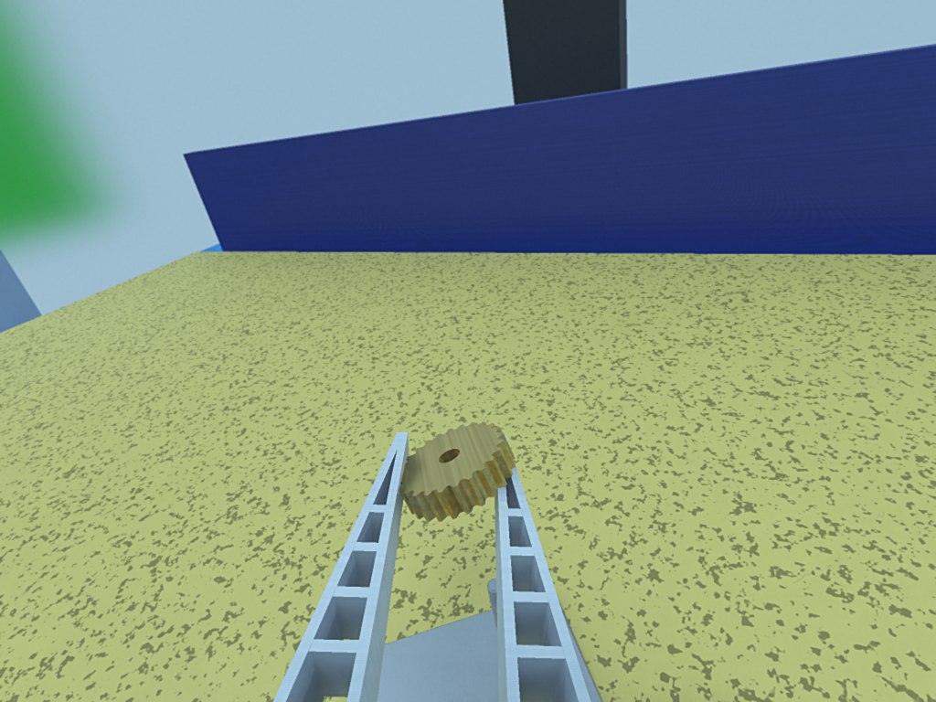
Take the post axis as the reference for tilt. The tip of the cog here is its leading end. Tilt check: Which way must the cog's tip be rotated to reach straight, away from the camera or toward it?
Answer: The tip must be rotated 12° away from the camera.

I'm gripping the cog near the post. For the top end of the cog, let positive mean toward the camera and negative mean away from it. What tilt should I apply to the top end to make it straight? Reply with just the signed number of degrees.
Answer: 12

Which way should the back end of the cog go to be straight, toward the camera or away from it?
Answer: Toward the camera, by 12°.

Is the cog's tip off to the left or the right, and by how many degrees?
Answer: The right, 12°

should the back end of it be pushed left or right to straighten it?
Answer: right

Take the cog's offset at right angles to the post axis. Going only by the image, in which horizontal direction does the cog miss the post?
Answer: Leftward

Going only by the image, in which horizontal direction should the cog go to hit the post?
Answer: Rightward

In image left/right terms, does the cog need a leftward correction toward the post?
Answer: No

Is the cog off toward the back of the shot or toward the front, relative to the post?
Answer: Toward the front

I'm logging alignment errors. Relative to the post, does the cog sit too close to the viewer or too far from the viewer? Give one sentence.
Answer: It sits too close to the viewer.
